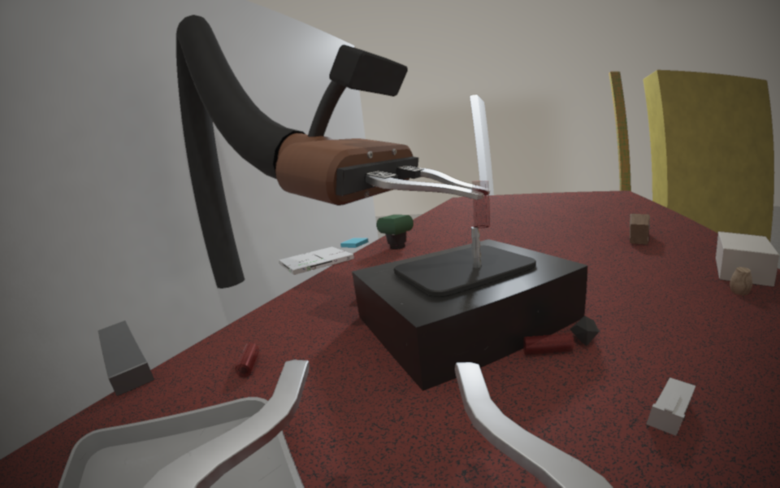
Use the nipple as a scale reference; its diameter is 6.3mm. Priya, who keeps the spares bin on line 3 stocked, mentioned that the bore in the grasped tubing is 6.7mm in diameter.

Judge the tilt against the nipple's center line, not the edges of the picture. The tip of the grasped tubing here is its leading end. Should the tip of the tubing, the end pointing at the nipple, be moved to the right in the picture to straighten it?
Yes

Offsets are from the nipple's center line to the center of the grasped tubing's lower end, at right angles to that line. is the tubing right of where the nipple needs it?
yes

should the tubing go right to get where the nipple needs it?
no

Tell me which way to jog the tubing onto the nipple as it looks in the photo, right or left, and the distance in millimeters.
Left, 4.9 millimeters
